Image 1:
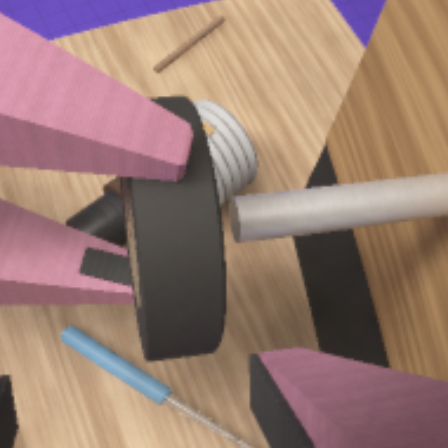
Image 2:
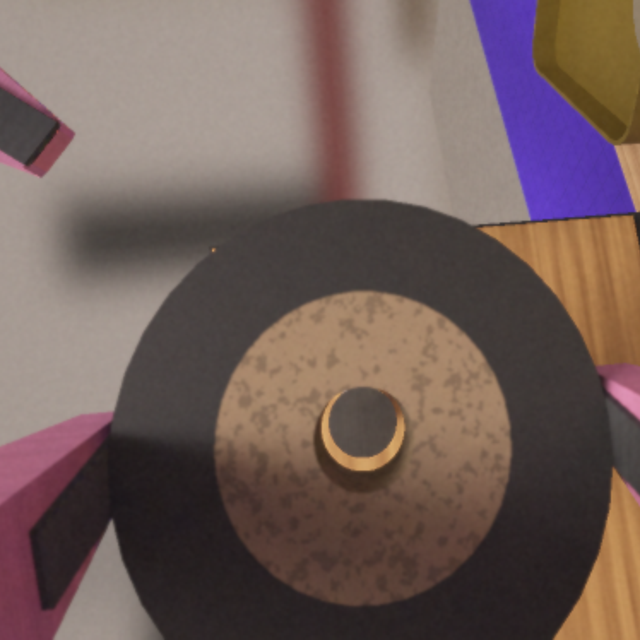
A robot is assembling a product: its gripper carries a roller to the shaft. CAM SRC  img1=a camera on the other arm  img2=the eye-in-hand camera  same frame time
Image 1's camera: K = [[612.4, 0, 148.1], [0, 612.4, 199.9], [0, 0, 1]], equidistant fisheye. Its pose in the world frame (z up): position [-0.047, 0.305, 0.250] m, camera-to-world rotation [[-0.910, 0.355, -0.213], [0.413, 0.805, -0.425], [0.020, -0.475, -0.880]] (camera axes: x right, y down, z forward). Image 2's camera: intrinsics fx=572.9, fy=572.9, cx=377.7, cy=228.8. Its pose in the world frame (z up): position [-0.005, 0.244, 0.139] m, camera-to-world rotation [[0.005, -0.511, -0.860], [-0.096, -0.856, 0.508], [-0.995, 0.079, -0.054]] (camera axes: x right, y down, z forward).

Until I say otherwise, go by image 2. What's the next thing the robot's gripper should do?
It's lined up and straight, so slide it straight on.
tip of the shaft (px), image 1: (234, 220)
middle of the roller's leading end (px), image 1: (198, 224)
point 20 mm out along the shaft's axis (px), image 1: (137, 231)
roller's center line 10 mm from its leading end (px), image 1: (149, 229)
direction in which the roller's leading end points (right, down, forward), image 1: [0.99, -0.11, 0.08]
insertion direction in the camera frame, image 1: [0.99, -0.11, 0.08]
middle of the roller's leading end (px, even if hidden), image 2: (363, 426)
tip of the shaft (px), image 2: (362, 421)
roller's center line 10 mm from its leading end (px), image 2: (363, 435)
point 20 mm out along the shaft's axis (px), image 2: (363, 437)
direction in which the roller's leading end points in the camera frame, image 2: [-0.03, 0.24, 0.97]
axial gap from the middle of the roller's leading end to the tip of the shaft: 8 mm
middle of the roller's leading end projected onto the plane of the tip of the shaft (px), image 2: (362, 421)
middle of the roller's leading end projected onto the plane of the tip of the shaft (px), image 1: (234, 220)
